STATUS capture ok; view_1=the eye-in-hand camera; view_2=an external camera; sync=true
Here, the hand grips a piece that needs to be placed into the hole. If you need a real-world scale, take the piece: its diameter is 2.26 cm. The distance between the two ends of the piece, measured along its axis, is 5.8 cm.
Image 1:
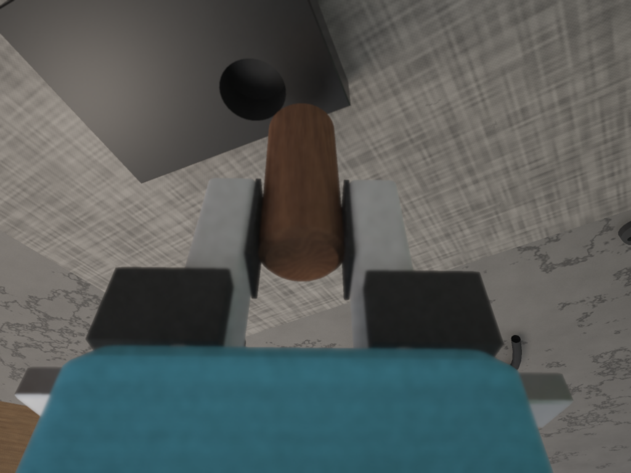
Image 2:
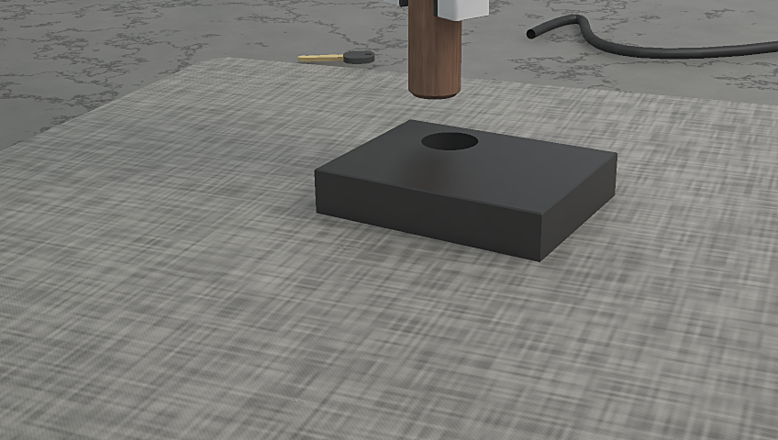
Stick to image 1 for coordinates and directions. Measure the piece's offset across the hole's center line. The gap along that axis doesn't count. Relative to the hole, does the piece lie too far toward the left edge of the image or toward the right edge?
It lies too far toward the right edge.
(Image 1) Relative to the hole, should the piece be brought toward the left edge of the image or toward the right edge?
It should be brought toward the left edge.
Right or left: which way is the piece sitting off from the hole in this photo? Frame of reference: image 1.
right
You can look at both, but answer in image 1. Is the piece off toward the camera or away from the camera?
away from the camera
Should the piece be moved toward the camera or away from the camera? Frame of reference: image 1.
toward the camera
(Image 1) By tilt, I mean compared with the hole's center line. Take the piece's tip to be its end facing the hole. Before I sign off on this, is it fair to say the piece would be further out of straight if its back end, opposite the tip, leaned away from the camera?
Yes
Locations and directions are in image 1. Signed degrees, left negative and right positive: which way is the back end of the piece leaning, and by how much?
+1.7°
